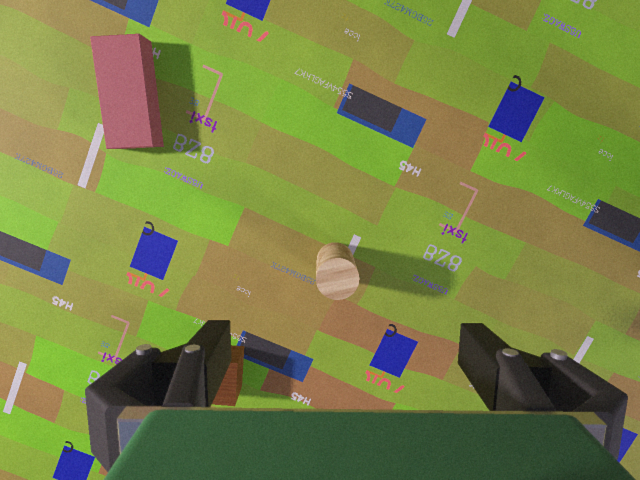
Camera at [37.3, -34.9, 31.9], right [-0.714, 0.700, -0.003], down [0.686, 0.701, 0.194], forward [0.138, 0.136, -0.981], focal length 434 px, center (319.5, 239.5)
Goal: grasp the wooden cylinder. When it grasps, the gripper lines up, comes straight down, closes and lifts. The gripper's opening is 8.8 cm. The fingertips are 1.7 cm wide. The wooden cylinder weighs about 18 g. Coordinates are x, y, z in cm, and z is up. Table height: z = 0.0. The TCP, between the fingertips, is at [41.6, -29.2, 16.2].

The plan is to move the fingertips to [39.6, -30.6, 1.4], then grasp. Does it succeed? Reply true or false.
false

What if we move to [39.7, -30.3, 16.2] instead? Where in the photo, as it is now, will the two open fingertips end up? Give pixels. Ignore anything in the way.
[242, 287] and [476, 290]

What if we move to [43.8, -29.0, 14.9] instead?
[205, 364] and [413, 366]

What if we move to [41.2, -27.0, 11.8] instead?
[287, 326] and [466, 328]

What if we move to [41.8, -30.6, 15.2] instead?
[208, 310] and [426, 312]

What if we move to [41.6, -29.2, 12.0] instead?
[248, 304] and [431, 306]

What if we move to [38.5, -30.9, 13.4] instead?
[265, 239] and [467, 241]

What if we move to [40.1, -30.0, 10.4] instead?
[262, 263] and [435, 265]
